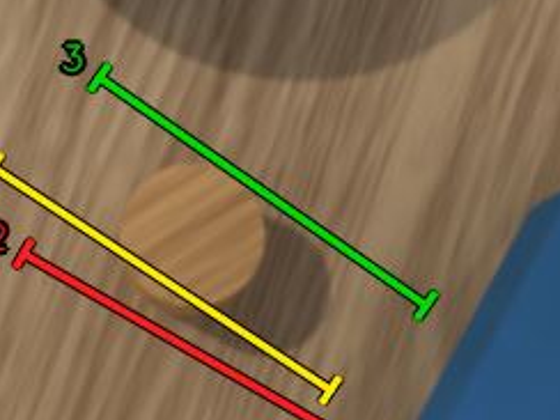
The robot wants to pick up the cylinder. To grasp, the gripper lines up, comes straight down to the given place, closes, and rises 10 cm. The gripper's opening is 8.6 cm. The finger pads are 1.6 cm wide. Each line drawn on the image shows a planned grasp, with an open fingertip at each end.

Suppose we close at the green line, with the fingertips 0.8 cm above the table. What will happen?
A finger catches its edge, and pushes it aside.
